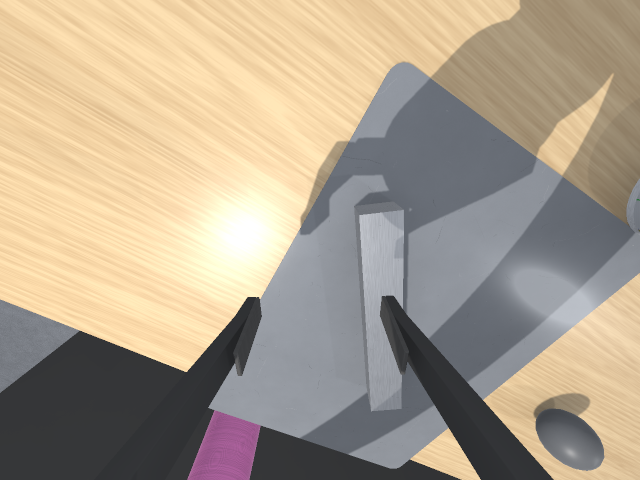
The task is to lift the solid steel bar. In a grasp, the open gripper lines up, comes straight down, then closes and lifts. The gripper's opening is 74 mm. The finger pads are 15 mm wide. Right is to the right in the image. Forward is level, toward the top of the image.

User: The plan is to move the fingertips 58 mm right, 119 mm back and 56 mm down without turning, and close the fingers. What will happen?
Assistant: It swings in the fingers, since they grip too far from its center of mass.

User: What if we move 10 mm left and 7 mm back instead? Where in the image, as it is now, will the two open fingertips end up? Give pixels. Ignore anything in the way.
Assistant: (246, 315) and (363, 314)
